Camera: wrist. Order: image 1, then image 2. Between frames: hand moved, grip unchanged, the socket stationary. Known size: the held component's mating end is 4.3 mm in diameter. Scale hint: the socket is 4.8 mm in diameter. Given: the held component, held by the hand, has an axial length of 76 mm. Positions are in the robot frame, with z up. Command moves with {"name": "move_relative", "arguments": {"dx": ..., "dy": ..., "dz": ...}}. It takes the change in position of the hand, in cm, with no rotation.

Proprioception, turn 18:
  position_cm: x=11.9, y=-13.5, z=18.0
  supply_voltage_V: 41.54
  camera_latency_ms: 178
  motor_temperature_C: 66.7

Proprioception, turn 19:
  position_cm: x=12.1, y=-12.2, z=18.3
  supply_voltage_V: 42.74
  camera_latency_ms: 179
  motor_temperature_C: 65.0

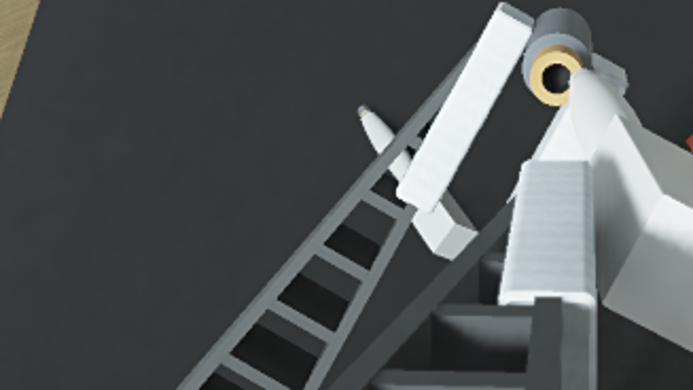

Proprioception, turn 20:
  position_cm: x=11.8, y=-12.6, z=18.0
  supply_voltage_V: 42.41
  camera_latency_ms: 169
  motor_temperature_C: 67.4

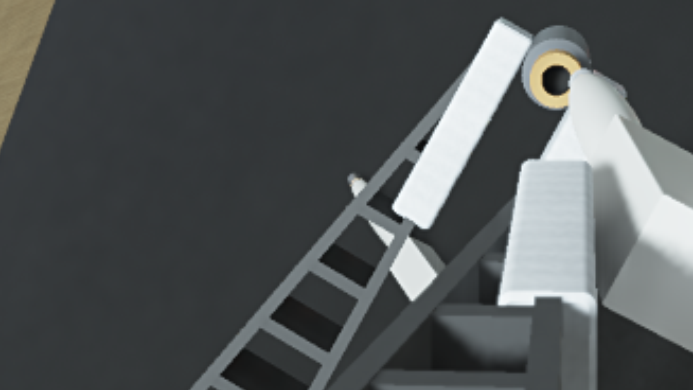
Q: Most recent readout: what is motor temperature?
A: 67.4 C

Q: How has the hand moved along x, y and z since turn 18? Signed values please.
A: x=-0.1, y=0.9, z=0.0
